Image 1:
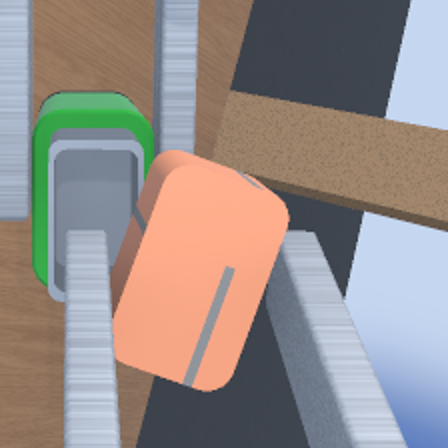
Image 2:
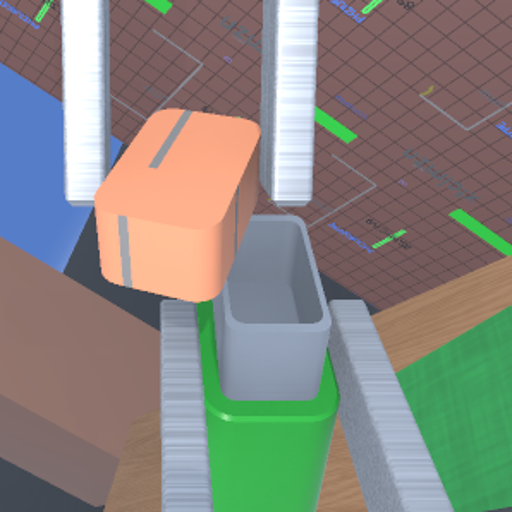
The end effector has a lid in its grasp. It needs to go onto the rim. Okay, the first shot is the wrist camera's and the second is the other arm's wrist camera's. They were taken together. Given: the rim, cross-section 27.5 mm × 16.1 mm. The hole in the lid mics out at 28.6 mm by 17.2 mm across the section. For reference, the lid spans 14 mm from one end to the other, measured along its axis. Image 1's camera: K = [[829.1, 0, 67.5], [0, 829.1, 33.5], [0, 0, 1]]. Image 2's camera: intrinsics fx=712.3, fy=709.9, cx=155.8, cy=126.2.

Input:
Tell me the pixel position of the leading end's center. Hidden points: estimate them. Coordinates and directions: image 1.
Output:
(181, 251)
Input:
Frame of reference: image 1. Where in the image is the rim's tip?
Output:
(95, 220)
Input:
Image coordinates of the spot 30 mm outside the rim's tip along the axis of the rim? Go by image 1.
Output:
(103, 273)
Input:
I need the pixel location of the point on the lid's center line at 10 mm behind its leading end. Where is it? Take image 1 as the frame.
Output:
(193, 270)
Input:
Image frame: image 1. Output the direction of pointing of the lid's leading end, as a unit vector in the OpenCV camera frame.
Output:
[-0.04, -0.02, 1.00]
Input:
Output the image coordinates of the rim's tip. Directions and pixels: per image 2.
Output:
(268, 267)
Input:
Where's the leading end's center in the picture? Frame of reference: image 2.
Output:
(184, 230)
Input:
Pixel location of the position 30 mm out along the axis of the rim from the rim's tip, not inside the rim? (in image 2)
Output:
(286, 113)
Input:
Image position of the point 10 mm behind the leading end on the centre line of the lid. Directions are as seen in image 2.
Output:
(183, 181)
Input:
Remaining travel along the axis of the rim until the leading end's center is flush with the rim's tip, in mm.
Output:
4.8 mm
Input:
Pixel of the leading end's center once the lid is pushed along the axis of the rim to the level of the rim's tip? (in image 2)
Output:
(183, 252)
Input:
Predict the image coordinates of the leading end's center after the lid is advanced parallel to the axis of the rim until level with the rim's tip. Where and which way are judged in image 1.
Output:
(178, 243)
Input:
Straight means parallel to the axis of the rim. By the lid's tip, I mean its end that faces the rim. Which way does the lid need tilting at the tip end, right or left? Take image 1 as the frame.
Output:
Right
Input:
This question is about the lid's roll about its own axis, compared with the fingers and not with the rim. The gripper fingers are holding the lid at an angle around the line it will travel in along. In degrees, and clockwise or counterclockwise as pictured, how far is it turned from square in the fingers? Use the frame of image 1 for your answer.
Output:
20 degrees, clockwise
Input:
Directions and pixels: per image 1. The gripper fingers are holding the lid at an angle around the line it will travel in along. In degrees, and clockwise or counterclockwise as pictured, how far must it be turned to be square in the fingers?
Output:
20 degrees, counterclockwise
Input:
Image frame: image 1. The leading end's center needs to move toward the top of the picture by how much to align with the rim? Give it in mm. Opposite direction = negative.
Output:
3.8
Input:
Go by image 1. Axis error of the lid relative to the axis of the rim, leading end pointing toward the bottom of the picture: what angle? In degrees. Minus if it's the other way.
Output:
-1
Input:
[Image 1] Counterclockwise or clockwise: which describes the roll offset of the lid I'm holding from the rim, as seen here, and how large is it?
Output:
Clockwise, 20°.
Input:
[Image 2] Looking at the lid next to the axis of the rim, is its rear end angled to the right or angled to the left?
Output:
Left
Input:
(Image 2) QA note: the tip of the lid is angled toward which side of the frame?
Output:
Right
